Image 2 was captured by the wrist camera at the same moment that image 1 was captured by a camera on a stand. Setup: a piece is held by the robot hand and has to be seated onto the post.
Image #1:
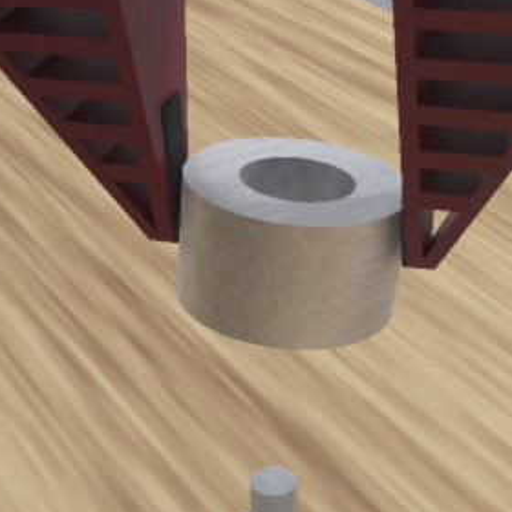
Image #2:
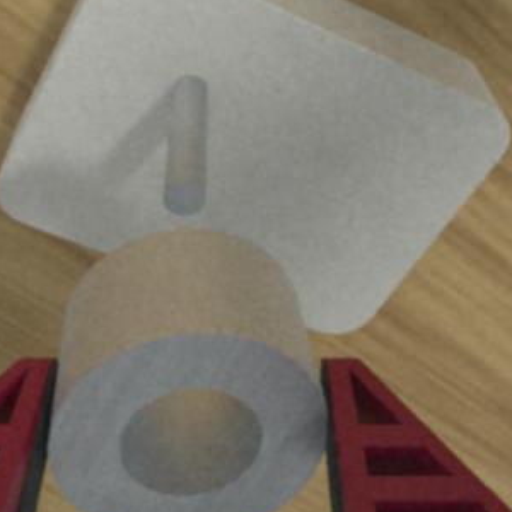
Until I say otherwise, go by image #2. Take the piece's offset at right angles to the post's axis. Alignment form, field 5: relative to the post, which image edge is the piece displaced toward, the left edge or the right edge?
Right edge

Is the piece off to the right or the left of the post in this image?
The right

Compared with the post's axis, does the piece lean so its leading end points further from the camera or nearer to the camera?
Further

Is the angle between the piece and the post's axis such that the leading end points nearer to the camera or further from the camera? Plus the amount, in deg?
6° further

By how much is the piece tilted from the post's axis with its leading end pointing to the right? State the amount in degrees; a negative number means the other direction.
-5

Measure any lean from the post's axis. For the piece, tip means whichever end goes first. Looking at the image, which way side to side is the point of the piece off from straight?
Left

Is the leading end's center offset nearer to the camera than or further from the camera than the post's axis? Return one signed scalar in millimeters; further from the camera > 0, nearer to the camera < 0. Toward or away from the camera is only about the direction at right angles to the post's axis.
-4.8
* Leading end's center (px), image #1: x=285, y=297
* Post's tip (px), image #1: x=273, y=480
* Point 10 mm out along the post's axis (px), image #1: x=272, y=431
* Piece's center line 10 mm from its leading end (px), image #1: x=291, y=237
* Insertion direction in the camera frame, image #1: [0.01, 0.82, 0.57]
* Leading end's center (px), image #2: x=183, y=325
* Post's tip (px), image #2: x=184, y=199
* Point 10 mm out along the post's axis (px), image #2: x=182, y=238
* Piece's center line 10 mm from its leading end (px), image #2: x=187, y=381
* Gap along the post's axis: 32.5 mm
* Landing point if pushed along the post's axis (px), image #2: x=189, y=178
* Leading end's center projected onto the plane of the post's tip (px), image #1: x=287, y=464
